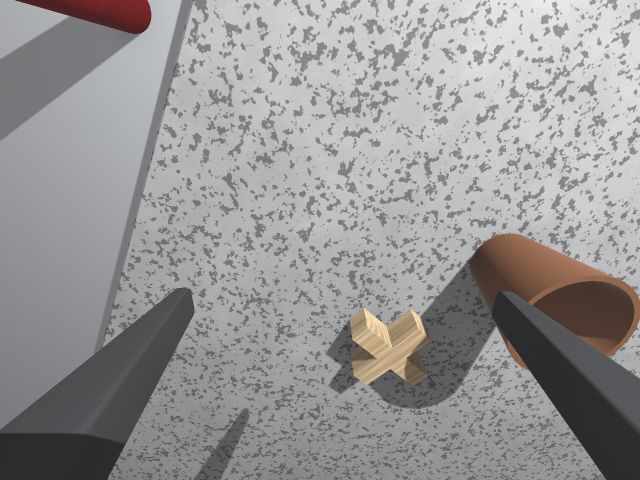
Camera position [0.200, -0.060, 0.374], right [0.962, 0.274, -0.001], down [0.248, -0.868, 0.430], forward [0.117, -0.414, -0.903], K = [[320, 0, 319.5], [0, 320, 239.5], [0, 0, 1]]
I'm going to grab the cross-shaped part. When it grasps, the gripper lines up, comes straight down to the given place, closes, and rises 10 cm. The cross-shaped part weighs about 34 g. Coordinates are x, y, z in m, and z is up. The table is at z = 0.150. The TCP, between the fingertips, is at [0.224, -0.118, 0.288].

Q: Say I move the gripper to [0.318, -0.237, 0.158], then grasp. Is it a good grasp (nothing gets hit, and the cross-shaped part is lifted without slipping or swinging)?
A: Yes

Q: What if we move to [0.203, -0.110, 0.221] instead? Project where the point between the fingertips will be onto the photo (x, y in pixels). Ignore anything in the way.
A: [299, 198]

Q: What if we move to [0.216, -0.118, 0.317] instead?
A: [319, 365]
